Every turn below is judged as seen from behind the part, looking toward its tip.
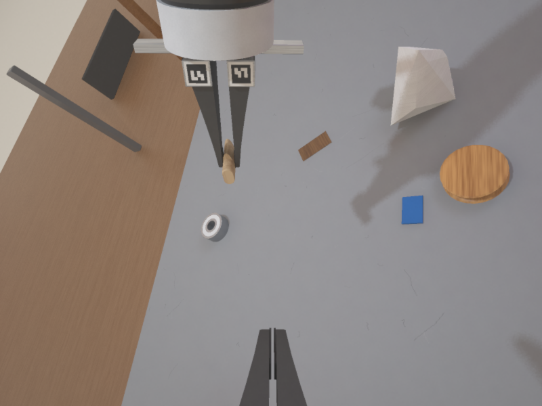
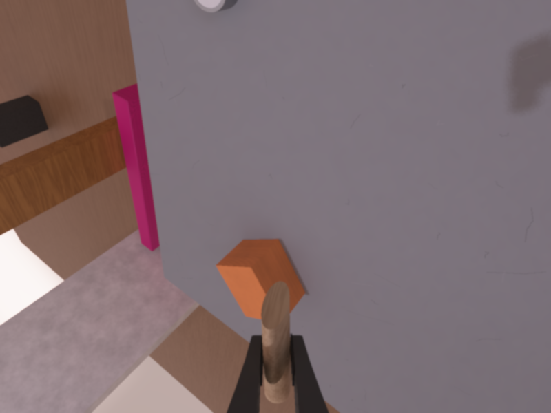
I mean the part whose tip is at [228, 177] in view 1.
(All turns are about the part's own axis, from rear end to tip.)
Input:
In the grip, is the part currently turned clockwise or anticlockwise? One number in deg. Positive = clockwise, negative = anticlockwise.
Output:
9
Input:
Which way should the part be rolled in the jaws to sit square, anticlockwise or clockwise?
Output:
anticlockwise
